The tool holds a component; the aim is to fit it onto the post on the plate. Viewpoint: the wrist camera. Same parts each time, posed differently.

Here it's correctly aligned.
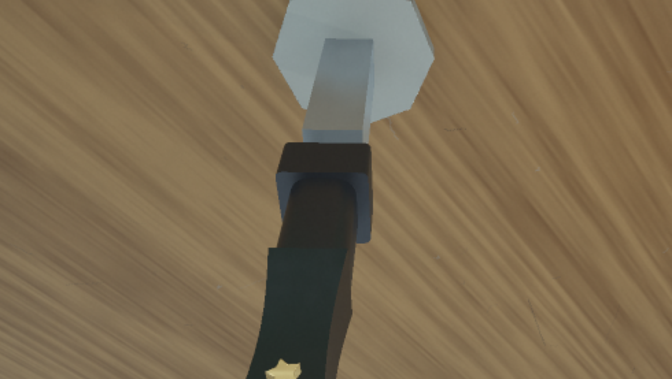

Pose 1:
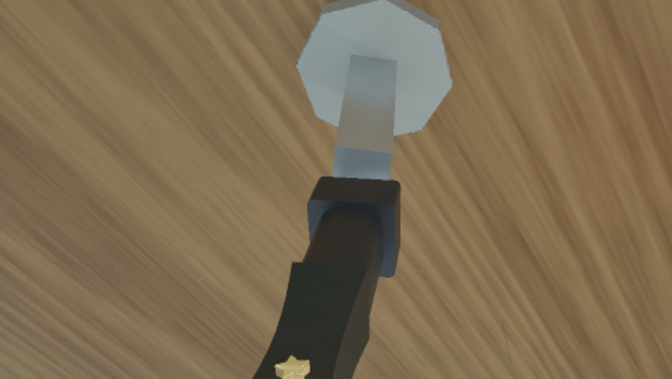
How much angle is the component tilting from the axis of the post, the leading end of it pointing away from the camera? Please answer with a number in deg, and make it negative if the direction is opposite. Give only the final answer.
+8
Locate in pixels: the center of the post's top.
(361, 173)
